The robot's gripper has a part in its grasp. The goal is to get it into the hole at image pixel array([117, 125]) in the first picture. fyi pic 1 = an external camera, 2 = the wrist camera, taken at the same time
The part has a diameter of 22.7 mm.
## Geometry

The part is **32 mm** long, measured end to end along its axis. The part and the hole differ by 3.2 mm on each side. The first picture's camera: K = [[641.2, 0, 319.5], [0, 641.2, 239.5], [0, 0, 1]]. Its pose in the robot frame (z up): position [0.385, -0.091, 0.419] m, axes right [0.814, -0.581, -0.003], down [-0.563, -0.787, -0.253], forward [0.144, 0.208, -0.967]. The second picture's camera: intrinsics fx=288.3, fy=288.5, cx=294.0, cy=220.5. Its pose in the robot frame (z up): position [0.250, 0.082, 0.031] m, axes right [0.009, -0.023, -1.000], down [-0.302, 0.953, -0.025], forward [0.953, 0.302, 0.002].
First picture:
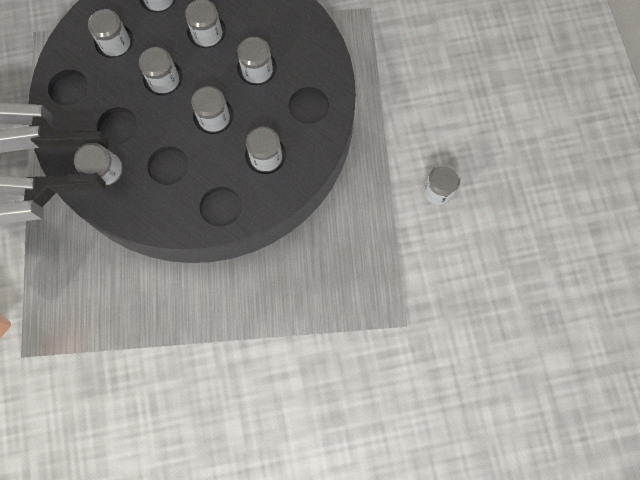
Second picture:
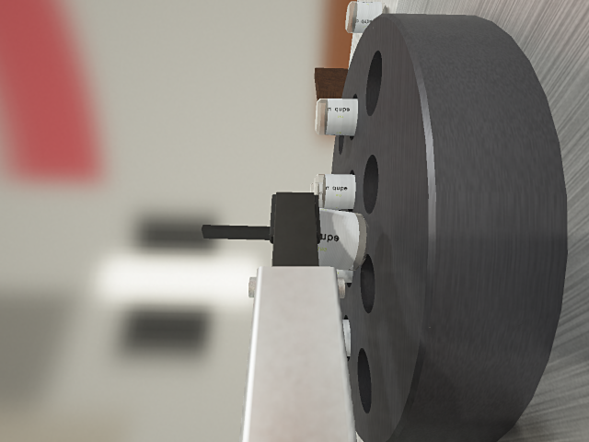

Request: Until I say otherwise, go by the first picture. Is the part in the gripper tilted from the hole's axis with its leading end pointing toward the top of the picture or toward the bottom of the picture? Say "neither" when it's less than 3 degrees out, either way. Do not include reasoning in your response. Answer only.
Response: up
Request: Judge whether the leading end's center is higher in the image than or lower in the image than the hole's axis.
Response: lower
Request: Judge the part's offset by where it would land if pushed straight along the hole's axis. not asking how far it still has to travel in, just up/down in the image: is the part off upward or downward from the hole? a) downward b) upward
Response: a
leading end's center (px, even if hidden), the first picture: (107, 169)
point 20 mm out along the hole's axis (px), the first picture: (108, 113)
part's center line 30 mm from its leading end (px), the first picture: (91, 160)
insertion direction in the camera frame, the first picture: [0.00, 0.25, 0.97]
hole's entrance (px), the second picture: (366, 282)
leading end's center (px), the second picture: (359, 242)
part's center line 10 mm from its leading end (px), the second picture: (335, 239)
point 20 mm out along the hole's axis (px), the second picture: (327, 281)
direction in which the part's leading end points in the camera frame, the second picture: [0.98, 0.12, 0.13]
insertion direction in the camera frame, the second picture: [1.00, 0.02, 0.00]
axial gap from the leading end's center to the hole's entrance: 10.8 mm
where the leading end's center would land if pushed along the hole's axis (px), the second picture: (387, 243)
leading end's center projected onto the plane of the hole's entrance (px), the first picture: (112, 174)
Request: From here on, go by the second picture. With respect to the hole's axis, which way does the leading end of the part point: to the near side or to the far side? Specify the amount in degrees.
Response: far side, 8 degrees
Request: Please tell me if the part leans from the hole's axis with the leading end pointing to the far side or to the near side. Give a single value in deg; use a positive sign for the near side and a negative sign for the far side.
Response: -8
